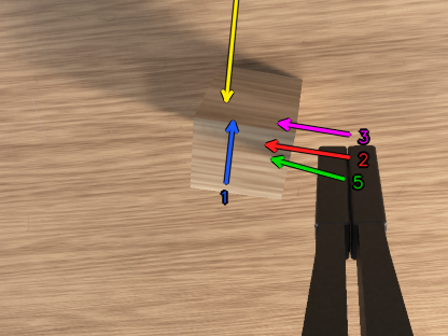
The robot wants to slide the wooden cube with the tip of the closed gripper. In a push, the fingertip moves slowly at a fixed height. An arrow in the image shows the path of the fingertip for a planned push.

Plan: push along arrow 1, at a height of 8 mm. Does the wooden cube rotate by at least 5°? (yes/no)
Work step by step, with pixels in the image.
The push goes from (226, 182) to (233, 122).
In the image, it goes mostly up.
The center of mass is at (249, 130). Projected to the push's height, it's at (253, 116).
The push's line passes left of the center of mass.
Pushing up, left of the center of mass, turns it clockwise.
Answer: yes
